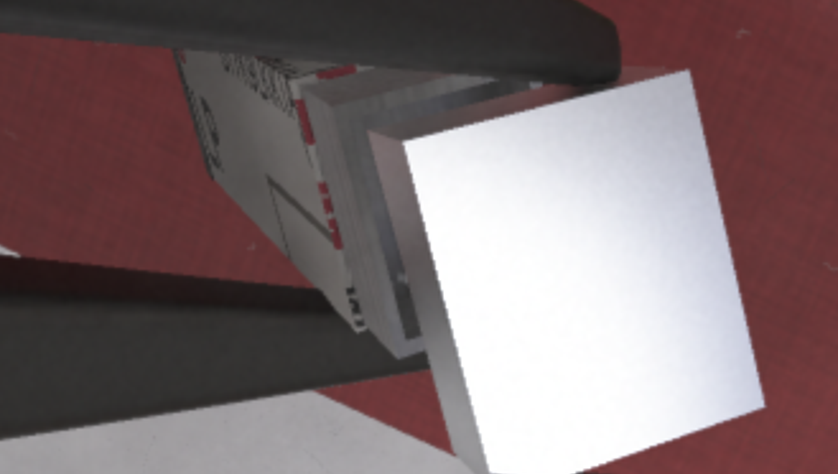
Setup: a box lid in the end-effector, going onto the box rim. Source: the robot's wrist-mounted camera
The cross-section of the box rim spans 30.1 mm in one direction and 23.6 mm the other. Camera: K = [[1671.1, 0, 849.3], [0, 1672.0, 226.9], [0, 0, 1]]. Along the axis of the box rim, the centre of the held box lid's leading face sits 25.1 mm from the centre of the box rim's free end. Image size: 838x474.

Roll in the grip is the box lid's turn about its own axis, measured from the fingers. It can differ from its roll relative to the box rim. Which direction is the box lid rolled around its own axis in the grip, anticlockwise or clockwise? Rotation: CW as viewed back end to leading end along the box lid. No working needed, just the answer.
Anticlockwise
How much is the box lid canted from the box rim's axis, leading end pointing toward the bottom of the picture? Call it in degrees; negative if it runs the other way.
+7
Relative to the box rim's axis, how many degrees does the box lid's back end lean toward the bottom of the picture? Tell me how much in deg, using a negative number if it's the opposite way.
-7
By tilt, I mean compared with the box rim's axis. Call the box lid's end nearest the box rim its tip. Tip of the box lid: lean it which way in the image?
Left
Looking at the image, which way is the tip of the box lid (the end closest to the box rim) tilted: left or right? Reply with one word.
right
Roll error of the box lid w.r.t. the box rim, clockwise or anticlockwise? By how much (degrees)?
Clockwise, 1°
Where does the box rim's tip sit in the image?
(466, 206)
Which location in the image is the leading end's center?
(540, 256)
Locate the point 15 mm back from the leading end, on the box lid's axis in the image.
(582, 276)
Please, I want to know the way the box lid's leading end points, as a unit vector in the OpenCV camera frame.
[-0.43, -0.11, 0.90]
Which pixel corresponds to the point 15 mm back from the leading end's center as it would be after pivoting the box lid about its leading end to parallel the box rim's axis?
(594, 293)
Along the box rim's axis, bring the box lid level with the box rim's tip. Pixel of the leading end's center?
(465, 206)
